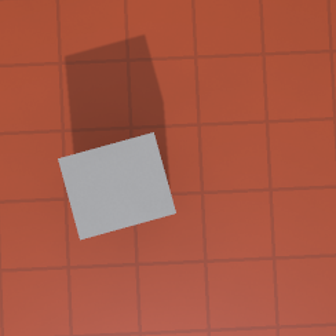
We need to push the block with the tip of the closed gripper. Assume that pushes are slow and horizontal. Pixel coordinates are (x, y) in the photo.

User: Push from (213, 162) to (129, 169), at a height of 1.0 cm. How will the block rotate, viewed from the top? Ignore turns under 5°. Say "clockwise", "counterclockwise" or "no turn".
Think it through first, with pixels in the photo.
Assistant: In the photo, it goes mostly left.
The center of mass is at (120, 187).
The push's line passes above the center of mass.
Pushing left, above the center of mass, turns it counterclockwise.
Answer: counterclockwise
